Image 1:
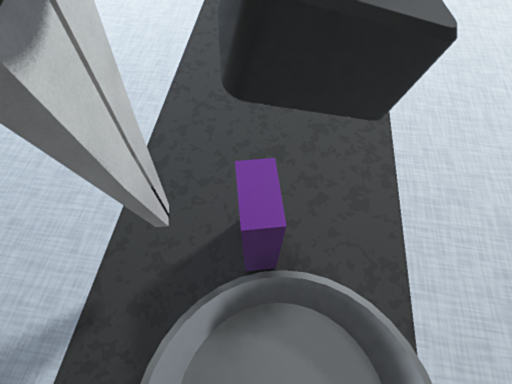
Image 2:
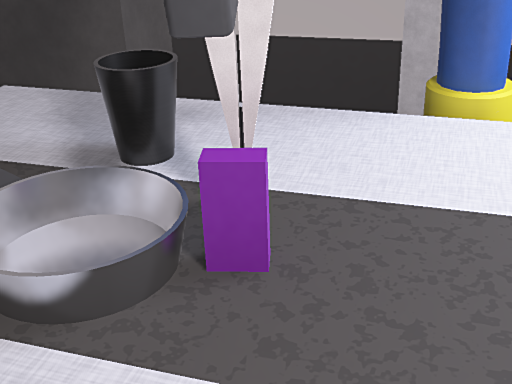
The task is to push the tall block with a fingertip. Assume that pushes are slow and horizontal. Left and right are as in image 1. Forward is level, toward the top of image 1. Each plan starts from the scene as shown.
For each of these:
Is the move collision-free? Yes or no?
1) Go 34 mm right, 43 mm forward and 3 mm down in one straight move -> Yes
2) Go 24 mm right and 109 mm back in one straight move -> Yes
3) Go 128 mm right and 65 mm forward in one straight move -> No
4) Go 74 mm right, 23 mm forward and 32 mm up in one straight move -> No
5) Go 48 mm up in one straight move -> Yes
